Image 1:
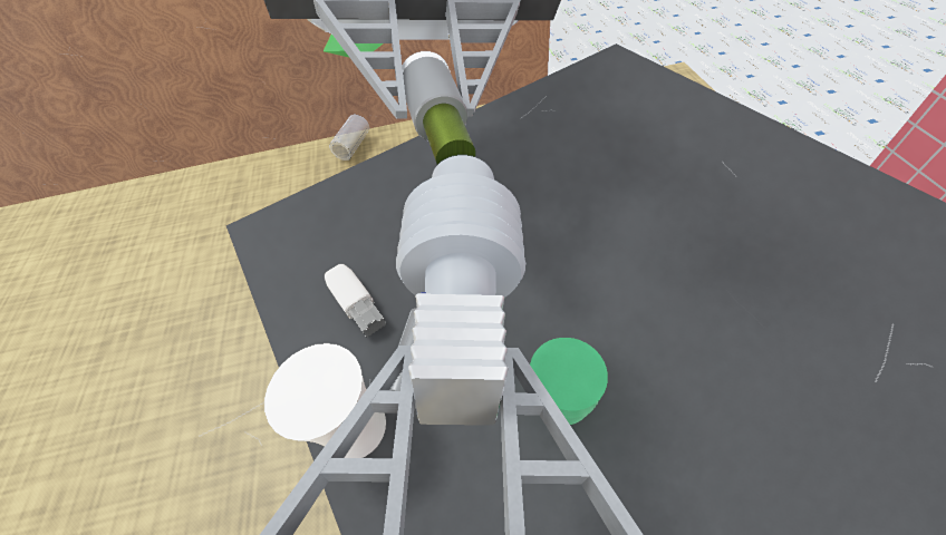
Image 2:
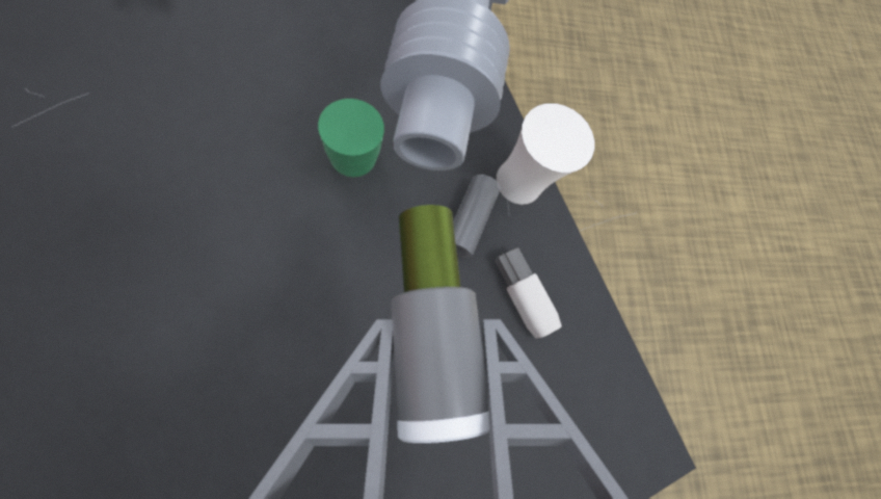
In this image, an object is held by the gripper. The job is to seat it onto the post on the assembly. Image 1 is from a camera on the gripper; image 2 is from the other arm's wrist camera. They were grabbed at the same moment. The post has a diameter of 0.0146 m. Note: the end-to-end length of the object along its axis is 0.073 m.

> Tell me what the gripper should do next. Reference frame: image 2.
Swing the object's rear end 16° left, pivoting on its leading end. Move the object 2 mm left and 4 mm to the far side. Then slide it straight on.
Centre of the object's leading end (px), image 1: [462, 180]
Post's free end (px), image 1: [456, 156]
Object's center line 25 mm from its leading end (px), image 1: [461, 237]
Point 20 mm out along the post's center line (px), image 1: [471, 196]
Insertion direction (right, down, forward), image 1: [-0.27, -0.78, 0.57]
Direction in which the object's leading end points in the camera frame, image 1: [0.00, -0.77, 0.64]
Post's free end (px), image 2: [425, 216]
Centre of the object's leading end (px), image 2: [428, 153]
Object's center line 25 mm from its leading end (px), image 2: [444, 78]
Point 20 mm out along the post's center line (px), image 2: [419, 151]
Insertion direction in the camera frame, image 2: [0.10, 0.95, -0.31]
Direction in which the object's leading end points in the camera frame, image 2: [-0.19, 0.94, -0.28]
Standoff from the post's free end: 17 mm
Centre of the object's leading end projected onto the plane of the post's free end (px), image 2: [433, 209]
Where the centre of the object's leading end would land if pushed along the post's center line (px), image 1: [450, 148]
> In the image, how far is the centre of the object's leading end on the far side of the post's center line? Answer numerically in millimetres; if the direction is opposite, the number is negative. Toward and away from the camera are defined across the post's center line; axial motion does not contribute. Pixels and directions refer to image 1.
-5
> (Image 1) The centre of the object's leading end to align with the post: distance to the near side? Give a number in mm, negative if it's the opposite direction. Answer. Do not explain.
-5
